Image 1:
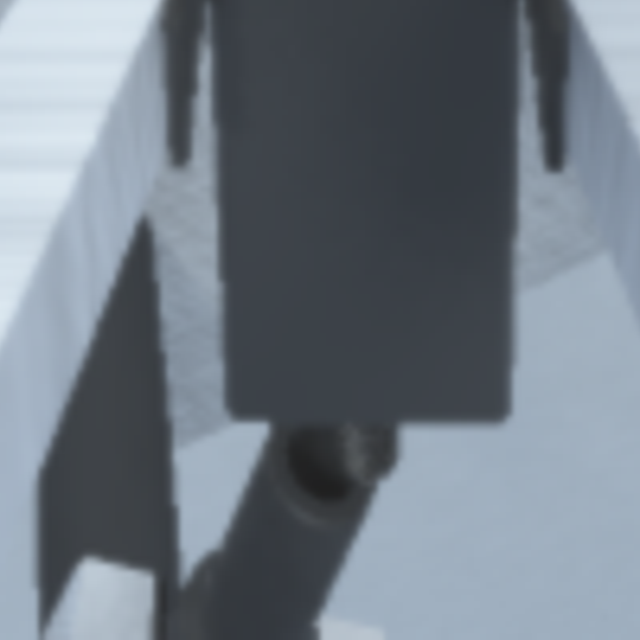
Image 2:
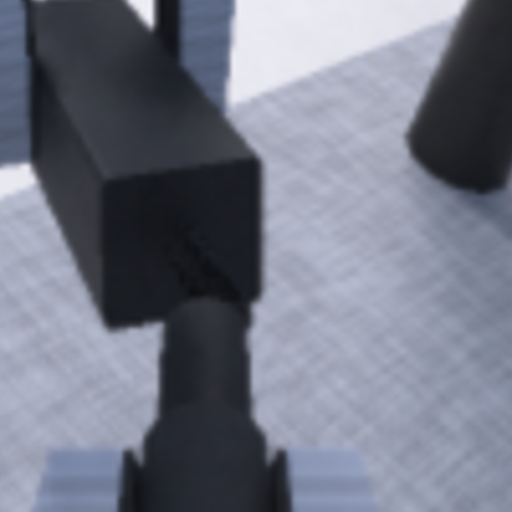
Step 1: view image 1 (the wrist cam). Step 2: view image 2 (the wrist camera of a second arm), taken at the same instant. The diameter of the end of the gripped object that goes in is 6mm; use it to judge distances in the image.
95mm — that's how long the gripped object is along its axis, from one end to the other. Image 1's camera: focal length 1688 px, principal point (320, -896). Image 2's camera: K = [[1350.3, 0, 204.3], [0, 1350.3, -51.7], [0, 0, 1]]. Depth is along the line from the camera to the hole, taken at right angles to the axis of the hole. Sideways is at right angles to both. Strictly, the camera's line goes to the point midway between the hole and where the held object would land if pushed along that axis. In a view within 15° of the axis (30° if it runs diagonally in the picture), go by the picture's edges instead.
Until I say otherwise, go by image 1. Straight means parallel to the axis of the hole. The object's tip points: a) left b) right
b
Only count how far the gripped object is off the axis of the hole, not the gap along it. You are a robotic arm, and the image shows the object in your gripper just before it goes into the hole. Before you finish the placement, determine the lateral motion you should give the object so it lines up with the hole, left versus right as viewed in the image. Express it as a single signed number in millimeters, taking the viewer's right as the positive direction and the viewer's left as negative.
-3 mm
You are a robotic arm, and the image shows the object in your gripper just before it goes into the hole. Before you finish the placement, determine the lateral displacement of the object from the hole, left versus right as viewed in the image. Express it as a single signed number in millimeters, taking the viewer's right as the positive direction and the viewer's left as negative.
+3 mm
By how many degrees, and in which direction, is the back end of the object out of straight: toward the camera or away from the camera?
8°, toward the camera
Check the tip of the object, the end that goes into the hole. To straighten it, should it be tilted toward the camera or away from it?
Toward the camera
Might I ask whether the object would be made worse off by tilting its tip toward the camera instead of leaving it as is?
No
